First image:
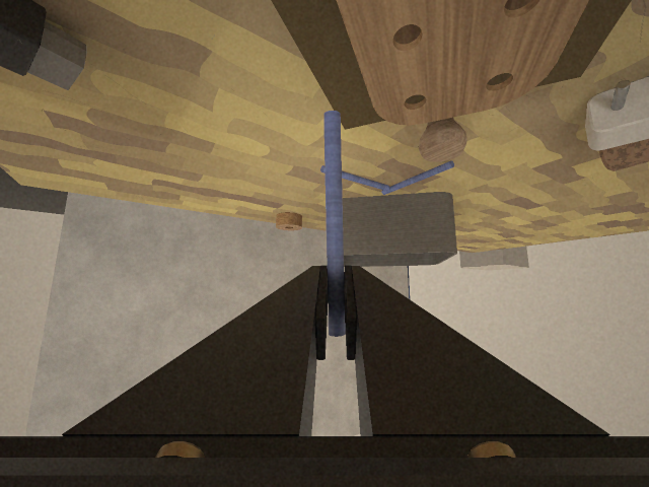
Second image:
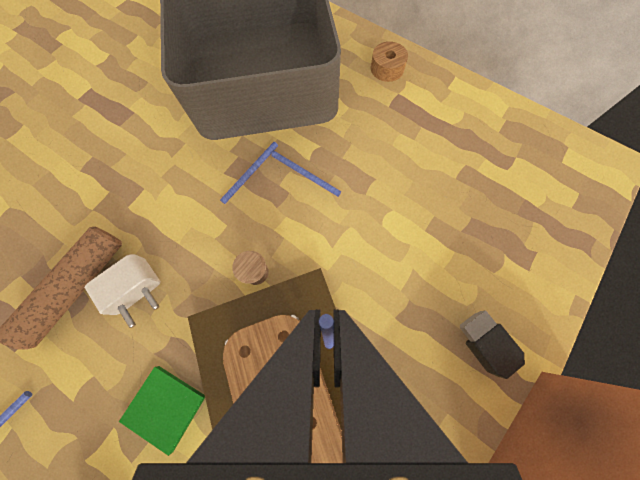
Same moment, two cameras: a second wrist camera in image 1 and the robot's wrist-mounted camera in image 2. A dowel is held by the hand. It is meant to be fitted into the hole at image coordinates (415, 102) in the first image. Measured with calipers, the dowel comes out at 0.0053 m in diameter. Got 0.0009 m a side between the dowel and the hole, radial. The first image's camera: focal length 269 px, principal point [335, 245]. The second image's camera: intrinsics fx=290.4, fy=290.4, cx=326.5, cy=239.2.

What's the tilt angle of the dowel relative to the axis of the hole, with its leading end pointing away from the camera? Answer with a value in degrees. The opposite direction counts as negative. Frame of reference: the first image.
-9
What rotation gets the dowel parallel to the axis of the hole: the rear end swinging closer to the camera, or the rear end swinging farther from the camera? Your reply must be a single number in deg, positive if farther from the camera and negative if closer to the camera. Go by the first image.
-9
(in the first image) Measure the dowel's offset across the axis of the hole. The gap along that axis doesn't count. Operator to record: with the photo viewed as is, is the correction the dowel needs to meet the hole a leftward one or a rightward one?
Rightward
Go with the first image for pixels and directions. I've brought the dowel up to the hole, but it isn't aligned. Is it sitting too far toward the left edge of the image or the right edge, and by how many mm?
The left edge, 27 mm
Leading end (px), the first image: [332, 114]
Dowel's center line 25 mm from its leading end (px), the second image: [328, 337]
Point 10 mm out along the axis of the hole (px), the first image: [416, 129]
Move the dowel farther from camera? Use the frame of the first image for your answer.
Yes
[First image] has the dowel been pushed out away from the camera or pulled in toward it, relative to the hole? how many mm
pulled in toward the camera, 8 mm
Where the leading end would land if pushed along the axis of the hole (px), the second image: [329, 343]
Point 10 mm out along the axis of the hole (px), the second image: [281, 336]
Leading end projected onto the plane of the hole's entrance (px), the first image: [332, 94]
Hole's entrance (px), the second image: [283, 336]
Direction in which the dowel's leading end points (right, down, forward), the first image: [-0.02, -1.00, 0.02]
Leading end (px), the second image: [329, 343]
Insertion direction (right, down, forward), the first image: [0.00, -0.99, 0.17]
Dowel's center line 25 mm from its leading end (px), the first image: [333, 193]
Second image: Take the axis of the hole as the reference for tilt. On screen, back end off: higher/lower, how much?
Higher, 9°
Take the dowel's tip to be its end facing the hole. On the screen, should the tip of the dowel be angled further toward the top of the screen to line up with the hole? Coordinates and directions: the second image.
Yes
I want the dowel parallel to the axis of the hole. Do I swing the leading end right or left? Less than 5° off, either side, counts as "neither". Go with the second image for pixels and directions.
neither
